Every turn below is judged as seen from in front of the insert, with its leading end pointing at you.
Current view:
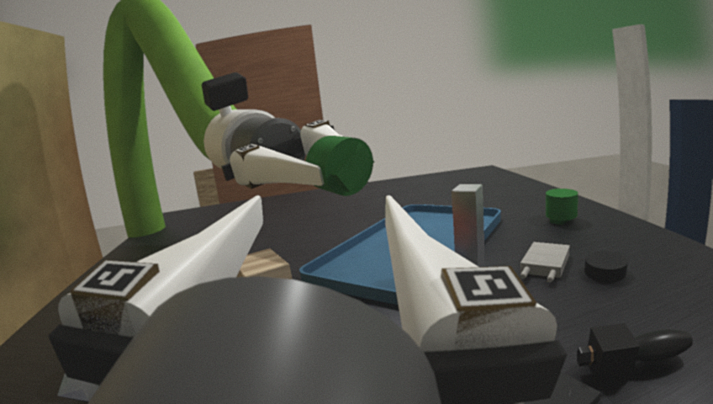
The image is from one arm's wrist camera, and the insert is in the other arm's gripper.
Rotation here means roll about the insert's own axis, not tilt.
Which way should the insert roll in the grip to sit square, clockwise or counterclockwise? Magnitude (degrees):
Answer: Clockwise, 26°
